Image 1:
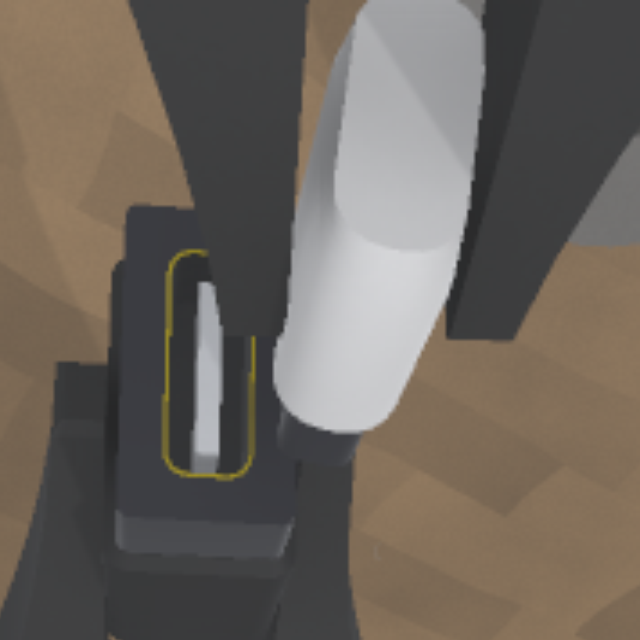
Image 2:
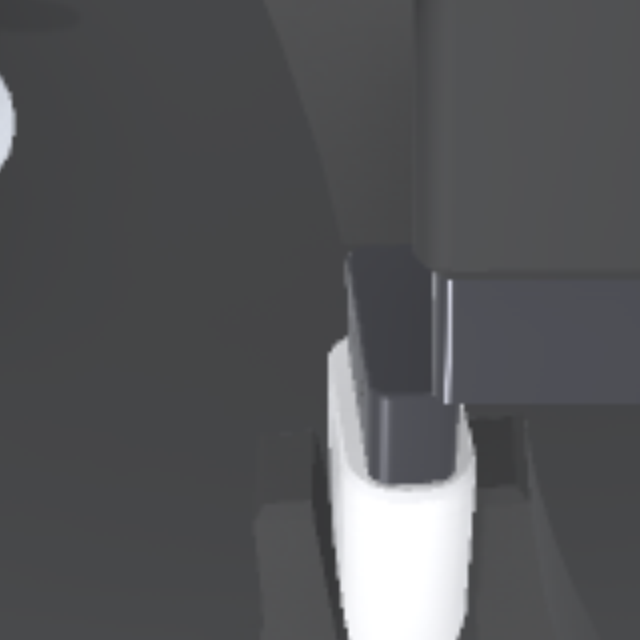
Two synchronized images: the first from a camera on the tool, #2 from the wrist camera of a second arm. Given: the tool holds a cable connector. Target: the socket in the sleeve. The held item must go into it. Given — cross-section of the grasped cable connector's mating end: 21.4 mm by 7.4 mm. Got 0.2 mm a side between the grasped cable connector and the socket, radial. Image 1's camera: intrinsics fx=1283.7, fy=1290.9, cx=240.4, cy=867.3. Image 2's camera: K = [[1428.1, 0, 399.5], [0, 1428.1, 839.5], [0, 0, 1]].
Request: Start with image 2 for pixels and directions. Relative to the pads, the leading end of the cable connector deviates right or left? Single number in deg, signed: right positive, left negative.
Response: 7

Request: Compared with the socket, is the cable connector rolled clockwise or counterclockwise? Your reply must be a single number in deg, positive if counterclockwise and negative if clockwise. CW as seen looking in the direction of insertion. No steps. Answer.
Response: -7

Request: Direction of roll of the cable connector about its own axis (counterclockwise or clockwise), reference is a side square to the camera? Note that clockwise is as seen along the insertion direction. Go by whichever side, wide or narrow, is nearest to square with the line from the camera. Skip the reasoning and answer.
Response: Clockwise

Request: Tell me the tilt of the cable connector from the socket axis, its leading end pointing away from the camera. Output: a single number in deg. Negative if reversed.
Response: -3

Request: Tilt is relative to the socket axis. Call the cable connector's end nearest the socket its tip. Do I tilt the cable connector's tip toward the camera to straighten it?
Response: No.

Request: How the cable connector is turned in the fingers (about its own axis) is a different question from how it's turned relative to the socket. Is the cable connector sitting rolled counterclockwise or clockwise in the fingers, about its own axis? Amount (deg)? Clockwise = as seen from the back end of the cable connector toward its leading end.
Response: Clockwise, 7°

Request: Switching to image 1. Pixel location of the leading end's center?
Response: (327, 360)

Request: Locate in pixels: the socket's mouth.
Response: (210, 363)

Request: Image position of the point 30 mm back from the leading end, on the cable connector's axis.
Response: (404, 137)

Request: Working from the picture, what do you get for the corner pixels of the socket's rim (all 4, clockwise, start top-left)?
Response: (172, 252), (253, 257), (248, 476), (166, 471)

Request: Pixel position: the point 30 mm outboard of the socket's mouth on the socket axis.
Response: (236, 163)

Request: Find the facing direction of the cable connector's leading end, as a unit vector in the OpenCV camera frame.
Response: [-0.12, 0.15, 0.98]

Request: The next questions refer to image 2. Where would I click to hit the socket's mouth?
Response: (539, 294)

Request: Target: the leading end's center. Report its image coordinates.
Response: (401, 315)

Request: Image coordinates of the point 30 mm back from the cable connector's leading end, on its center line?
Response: (395, 588)

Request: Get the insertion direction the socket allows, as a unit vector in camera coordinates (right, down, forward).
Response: [-0.01, -0.64, -0.76]

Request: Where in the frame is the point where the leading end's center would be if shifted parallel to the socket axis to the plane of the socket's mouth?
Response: (401, 294)

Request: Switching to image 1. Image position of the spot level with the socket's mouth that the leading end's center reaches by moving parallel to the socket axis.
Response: (324, 369)
